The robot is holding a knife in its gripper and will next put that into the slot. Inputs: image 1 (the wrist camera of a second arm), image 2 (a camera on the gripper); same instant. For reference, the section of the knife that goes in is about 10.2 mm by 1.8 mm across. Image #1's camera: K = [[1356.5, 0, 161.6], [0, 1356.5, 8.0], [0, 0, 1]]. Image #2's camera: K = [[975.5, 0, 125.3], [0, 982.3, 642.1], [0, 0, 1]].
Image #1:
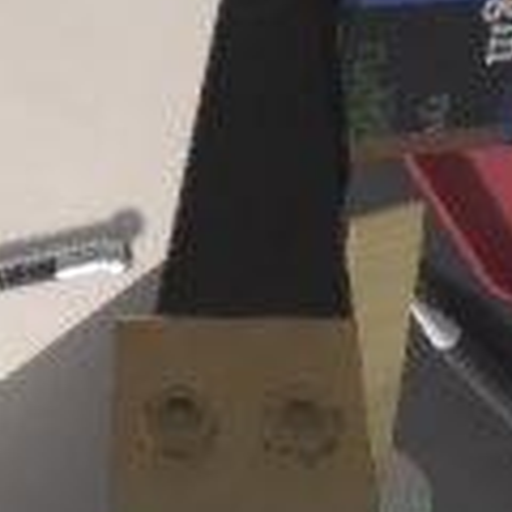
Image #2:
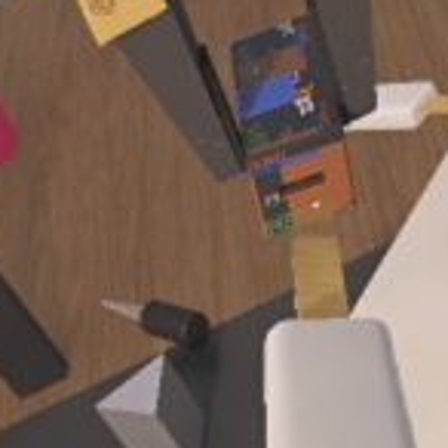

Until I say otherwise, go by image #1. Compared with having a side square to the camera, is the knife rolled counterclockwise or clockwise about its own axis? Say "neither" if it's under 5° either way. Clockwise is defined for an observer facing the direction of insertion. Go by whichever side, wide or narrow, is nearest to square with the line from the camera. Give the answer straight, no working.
clockwise
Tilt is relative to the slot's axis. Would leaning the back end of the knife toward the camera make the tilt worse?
Yes
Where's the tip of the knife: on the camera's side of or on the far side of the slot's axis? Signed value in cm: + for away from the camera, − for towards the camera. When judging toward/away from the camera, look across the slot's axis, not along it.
0.2
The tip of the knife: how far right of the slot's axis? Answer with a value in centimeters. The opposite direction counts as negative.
-0.1
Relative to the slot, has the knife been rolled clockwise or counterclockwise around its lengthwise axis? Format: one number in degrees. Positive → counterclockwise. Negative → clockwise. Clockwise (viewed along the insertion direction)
-15.5
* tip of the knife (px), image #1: [388, 211]
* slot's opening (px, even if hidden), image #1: [412, 88]
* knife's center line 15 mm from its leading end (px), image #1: [377, 295]
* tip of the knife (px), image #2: [313, 238]
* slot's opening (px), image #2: [302, 185]
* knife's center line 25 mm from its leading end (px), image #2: [318, 282]
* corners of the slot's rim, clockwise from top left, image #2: [279, 187], [323, 172], [325, 183], [282, 197]
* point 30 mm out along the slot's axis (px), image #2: [314, 245]
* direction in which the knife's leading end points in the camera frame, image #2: [0.09, -0.68, 0.73]
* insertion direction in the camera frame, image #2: [0.02, -0.76, 0.65]
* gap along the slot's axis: 2.3 cm
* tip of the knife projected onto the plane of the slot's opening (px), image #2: [304, 192]
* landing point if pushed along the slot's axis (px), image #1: [408, 77]
